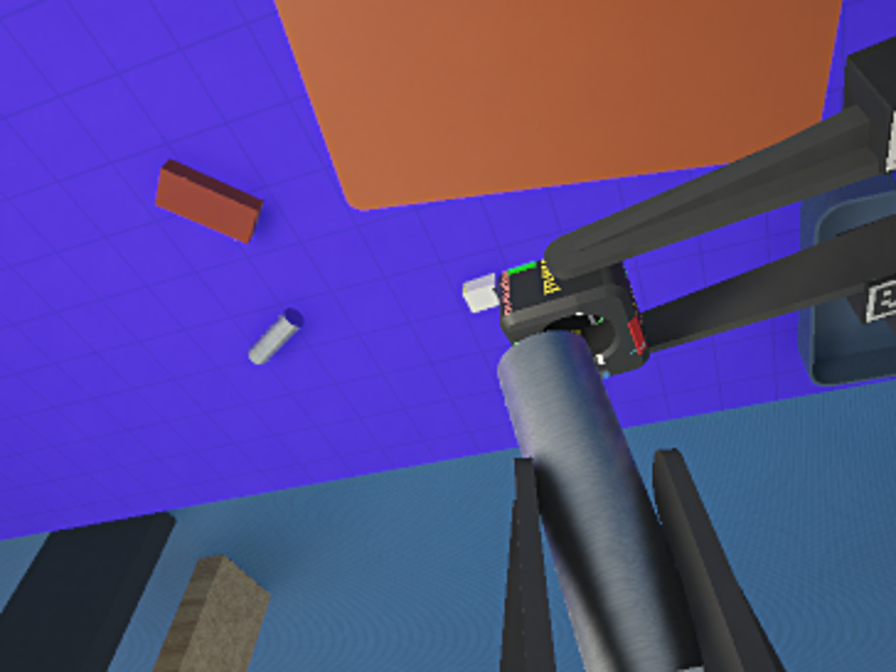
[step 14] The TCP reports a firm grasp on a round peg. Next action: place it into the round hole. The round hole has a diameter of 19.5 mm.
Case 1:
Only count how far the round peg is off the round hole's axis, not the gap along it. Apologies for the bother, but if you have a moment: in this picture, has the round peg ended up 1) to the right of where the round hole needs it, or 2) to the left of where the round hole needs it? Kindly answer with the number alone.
2
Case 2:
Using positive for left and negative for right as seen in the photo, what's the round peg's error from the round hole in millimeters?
+7.7 mm
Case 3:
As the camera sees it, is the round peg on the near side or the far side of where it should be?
the near side
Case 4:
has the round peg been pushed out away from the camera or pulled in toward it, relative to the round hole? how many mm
pulled in toward the camera, 35.1 mm
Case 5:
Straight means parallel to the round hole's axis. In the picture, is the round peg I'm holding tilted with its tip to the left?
Yes
